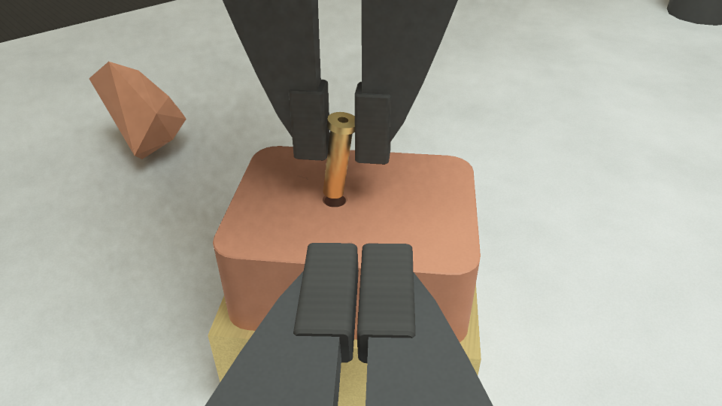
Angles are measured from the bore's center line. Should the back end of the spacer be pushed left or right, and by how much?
Left, 8°
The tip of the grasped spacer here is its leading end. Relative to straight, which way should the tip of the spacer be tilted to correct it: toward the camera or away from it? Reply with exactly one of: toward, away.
toward
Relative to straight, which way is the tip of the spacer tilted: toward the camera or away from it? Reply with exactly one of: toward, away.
away
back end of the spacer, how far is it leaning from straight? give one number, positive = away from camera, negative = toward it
-2°
